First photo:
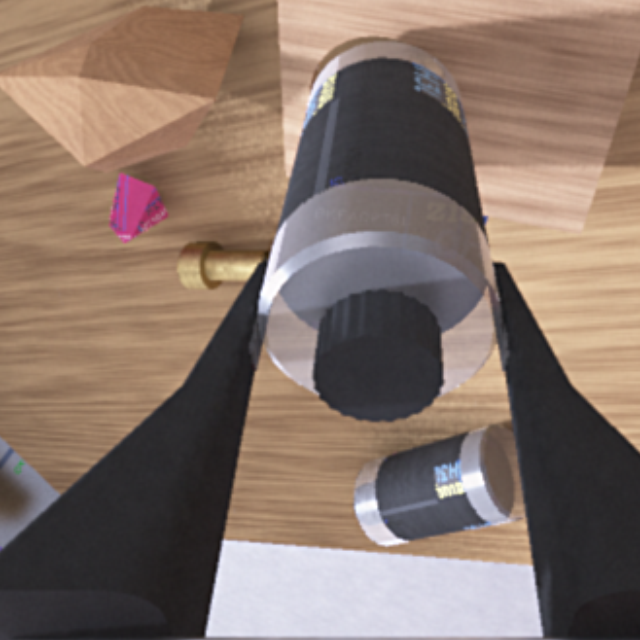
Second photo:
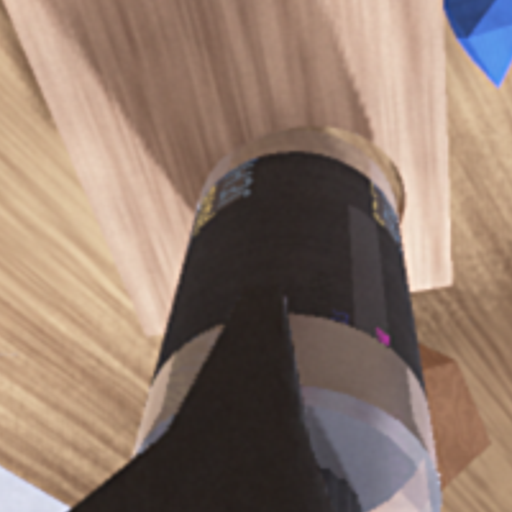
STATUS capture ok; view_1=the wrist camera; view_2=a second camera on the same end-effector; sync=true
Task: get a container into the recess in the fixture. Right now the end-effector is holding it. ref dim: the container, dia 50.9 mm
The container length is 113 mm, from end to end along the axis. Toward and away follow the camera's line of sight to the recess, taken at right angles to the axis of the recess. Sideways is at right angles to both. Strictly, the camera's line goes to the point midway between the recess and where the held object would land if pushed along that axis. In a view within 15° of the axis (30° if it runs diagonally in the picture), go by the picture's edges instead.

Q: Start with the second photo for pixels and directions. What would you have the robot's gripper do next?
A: Swing the container's rear end 5 deg right and 13 deg away from the camera, pivoting on its leading end. Shift the container 2.8 mm right and 2.6 mm away from the camera. Then slide it straight in.
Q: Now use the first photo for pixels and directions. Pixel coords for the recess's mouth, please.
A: [382, 108]
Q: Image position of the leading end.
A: [385, 112]
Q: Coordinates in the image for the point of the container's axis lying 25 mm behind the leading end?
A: [384, 149]
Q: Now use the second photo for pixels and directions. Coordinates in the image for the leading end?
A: [297, 220]
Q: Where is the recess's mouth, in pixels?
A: [307, 211]
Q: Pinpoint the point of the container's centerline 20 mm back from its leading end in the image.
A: [296, 260]
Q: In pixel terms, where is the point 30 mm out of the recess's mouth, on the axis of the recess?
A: [318, 290]
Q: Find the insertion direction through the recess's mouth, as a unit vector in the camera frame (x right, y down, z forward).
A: [-0.10, -0.73, 0.68]
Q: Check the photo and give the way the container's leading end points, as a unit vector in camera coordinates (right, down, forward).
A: [0.00, -0.57, 0.82]
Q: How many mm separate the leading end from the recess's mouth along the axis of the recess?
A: 6.6 mm
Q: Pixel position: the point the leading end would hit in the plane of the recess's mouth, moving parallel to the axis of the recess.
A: [295, 204]
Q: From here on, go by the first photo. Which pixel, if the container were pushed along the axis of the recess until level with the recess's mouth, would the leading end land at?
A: [390, 102]
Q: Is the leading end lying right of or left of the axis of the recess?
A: Right
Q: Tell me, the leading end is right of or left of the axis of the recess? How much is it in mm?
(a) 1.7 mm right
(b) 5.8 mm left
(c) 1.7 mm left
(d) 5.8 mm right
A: a
